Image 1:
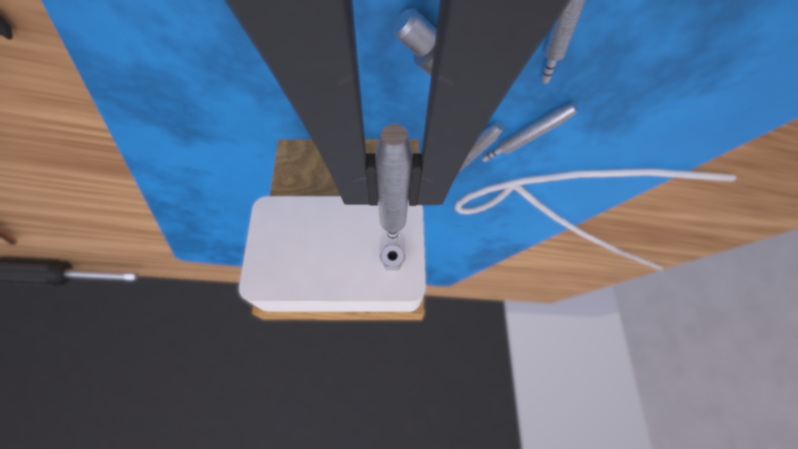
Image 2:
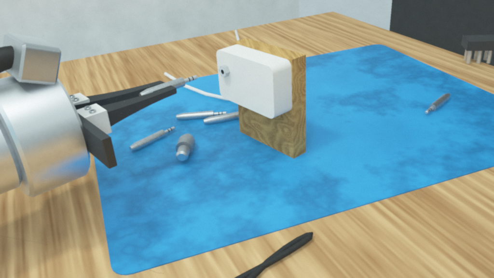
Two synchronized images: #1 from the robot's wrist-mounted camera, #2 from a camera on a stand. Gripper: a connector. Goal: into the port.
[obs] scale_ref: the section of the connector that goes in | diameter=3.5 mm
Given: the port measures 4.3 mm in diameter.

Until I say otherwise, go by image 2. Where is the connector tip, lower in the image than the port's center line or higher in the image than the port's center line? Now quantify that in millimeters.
3 mm higher
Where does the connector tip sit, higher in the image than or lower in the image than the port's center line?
higher
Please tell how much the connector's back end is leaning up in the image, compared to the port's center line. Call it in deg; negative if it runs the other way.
0
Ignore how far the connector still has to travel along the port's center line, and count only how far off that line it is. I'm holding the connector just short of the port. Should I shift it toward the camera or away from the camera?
I should shift it away from the camera.
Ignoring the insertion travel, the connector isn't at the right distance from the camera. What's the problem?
It's too close to the camera.
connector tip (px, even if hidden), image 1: [392, 238]
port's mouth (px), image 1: [392, 255]
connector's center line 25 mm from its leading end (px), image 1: [393, 202]
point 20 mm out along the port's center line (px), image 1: [392, 236]
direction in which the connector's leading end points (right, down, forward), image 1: [0.00, 0.40, 0.92]
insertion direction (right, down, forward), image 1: [0.00, 0.40, 0.92]
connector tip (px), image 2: [196, 77]
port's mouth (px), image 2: [222, 71]
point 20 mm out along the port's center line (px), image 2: [203, 78]
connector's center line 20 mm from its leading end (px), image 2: [176, 83]
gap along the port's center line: 27 mm
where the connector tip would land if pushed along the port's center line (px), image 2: [222, 68]
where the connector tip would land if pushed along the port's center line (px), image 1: [392, 264]
